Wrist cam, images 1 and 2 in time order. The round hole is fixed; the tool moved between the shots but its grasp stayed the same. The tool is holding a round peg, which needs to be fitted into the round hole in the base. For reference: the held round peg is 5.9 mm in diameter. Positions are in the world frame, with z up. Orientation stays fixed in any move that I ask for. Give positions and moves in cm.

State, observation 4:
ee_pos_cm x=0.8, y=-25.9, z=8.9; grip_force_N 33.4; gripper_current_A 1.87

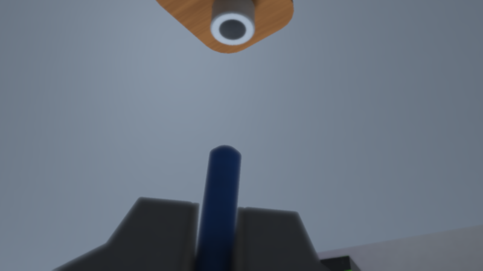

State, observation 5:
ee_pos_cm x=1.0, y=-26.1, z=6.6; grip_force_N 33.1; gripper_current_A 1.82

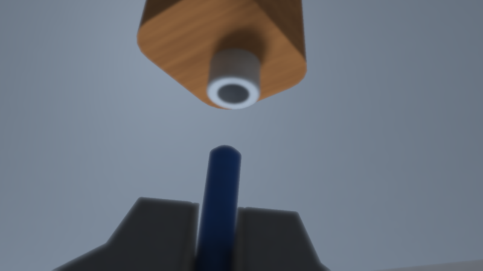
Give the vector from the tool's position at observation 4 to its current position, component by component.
x=0.2, y=-0.2, z=-2.3
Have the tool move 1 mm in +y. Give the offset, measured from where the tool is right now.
x=0.0, y=0.1, z=0.0
